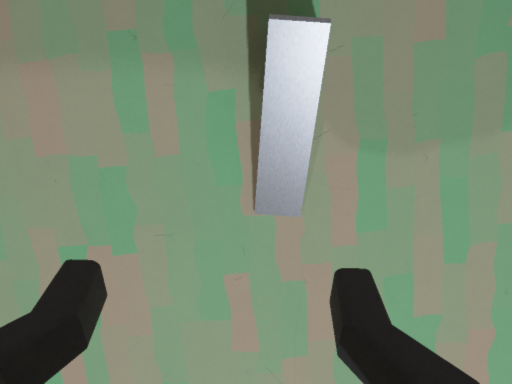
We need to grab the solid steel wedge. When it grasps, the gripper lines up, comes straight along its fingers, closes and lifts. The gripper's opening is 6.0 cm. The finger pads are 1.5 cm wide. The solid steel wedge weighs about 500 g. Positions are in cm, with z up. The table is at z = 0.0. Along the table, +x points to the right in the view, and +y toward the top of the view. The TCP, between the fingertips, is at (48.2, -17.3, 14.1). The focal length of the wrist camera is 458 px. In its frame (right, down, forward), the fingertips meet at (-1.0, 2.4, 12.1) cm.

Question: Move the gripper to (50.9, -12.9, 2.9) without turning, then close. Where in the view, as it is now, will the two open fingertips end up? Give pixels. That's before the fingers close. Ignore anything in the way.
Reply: (231, 87) and (358, 91)

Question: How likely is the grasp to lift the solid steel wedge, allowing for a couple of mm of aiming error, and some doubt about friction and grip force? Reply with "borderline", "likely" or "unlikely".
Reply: borderline

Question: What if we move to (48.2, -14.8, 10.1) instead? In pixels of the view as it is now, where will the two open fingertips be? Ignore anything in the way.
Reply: (137, 158) and (317, 164)

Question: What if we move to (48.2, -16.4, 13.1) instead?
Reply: (112, 235) and (327, 242)

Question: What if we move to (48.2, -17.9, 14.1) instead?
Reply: (106, 301) and (330, 308)

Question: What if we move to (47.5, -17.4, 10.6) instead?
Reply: (117, 235) and (295, 241)

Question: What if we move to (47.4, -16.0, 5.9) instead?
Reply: (146, 166) and (286, 170)

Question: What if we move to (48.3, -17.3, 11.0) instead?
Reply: (137, 237) and (319, 243)

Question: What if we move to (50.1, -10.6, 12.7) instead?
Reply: (171, 13) and (407, 20)
